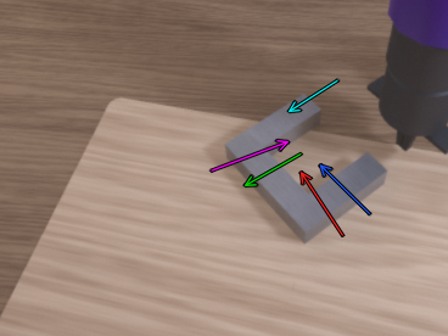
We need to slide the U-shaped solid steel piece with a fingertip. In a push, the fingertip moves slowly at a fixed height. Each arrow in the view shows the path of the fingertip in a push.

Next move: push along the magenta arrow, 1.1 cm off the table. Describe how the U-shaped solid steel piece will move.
It slides, and turns clockwise by about 30° (seen from above).
